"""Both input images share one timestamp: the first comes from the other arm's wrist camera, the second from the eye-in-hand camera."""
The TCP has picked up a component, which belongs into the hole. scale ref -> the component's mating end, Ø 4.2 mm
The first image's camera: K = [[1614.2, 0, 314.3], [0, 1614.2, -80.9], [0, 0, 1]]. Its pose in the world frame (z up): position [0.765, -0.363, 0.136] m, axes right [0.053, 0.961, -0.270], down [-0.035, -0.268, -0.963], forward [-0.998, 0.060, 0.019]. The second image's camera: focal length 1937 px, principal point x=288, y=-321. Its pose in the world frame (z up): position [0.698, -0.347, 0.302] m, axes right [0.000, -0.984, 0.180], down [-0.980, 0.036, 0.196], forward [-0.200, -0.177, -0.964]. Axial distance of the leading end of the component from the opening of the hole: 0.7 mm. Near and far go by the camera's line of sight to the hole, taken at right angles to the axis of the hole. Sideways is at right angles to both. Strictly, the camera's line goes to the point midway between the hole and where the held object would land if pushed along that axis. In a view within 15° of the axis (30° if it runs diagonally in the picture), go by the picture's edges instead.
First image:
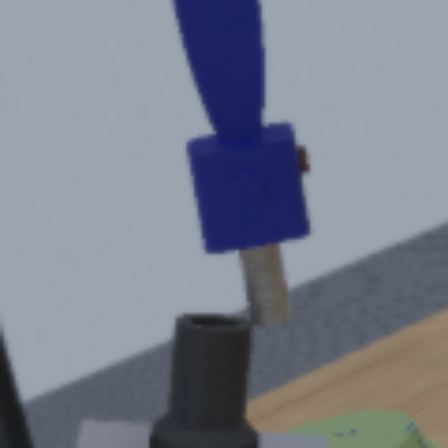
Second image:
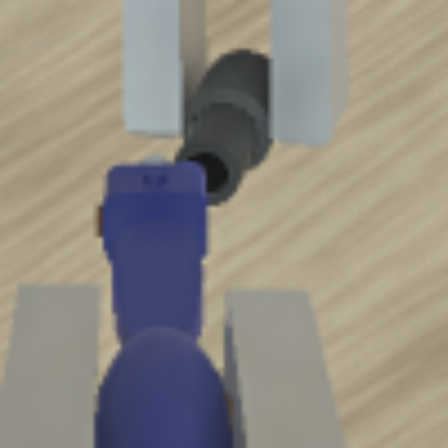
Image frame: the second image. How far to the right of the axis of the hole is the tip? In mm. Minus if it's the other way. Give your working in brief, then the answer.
Tip at x=154, y=172, hole at x=206, y=173
Gap along the axis ≈ 0.7 mm
Pushed straight in, it lands at x=156, y=169
Its miss has a component of 45.9 px to the left
Scale that way ≈ 8.96 px/mm
Offset = 45.9 / 8.96 = 5.1 mm
=> -5.1

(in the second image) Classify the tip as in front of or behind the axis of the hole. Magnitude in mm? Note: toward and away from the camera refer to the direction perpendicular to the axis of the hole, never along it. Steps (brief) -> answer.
The second image: tip at x=154, y=172, hole at x=206, y=173
The first image: tip at x=271, y=318, hole at x=214, y=321
Let g be the gap along the axis, d the offset away from the second image's camera, and s the offset to the right in the second image
s ≈ -5.1 mm
In the second image it looks 2.5 mm out along the axis: 0.48 g + 0.88 d + 0.02 s = 2.5
In the first image it looks 0.7 mm out along the axis: 0.98 g + 0.19 d + 0.09 s = 0.7
Solving: g = 0.7 mm, d = 2.6 mm
=> behind, 2.6 mm

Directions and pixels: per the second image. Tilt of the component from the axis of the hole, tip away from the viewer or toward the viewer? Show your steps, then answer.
Tip at x=154, y=172
50 mm back along its center line: x=159, y=347
If it were straight, that would be at x=14, y=427
The difference has a component of 124.3 px toward the viewer
At about 10.08 px/mm, that's 124.3 / 10.08 = 12.3 mm
Its tail end leans asin(12.3 / 50) = 14° that way, so its tip points away from the viewer
=> away
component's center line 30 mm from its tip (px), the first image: x=221, y=30
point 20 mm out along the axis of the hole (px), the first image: x=231, y=123
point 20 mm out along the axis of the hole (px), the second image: x=163, y=260
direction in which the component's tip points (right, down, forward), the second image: [-0.08, -0.05, 1.00]
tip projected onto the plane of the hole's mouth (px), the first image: x=270, y=325

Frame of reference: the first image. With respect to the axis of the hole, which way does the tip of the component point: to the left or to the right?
right

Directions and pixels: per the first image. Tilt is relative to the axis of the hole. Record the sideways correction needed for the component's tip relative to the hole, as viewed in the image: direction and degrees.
Left, 14°

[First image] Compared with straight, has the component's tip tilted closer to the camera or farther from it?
Farther from the camera.
